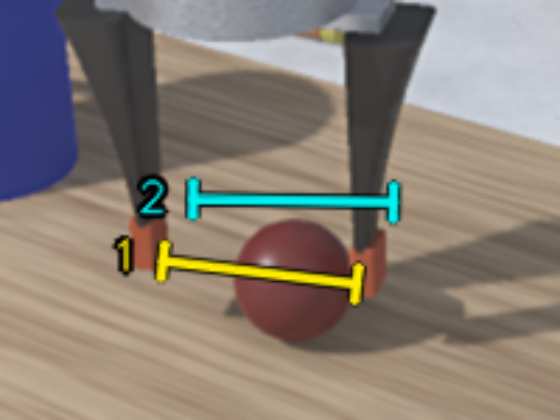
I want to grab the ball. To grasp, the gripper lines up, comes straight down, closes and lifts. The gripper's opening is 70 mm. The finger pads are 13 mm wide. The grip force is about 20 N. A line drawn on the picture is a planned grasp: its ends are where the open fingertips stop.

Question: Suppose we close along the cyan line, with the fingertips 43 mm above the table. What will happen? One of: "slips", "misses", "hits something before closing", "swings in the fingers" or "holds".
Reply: misses
